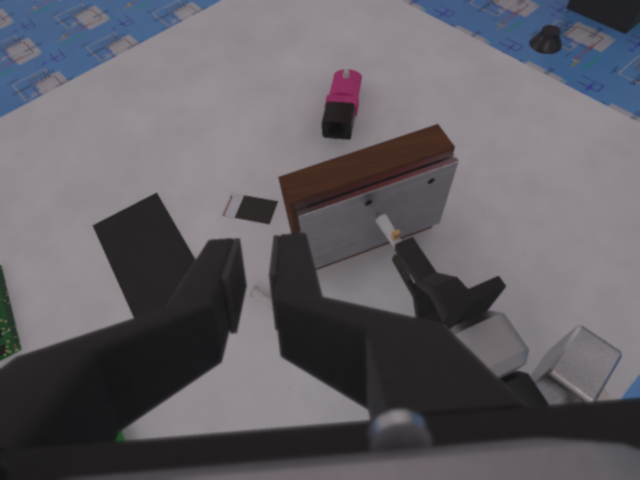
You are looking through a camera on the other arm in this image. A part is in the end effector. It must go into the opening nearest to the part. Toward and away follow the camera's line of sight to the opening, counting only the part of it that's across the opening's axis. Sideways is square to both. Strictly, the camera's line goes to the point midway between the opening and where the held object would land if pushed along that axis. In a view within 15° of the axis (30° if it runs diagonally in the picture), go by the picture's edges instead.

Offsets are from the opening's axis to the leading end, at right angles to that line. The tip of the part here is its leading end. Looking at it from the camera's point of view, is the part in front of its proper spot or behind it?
behind

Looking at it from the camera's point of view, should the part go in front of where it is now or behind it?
front

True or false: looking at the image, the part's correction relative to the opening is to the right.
False

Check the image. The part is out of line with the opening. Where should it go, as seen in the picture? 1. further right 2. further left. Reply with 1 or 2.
2

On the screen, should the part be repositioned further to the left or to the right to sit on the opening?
It should be repositioned further to the left.

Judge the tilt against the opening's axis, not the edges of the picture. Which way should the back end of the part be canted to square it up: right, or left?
It should be canted left.
